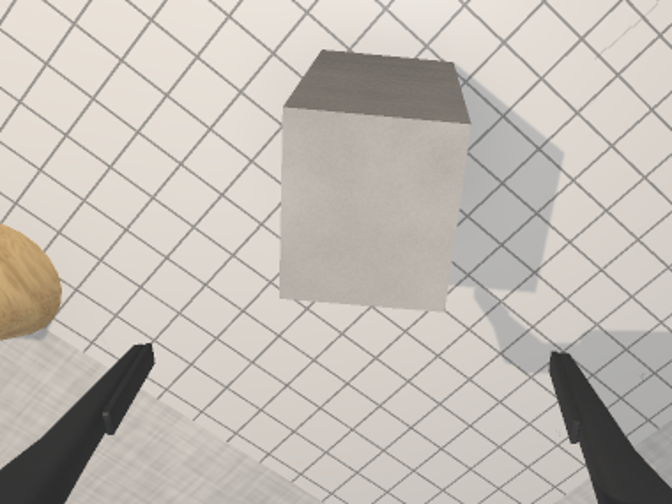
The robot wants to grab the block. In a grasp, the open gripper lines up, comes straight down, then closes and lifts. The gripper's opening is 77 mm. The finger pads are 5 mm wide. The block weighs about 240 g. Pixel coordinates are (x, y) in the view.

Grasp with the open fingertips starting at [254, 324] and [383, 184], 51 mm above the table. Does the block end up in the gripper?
No.
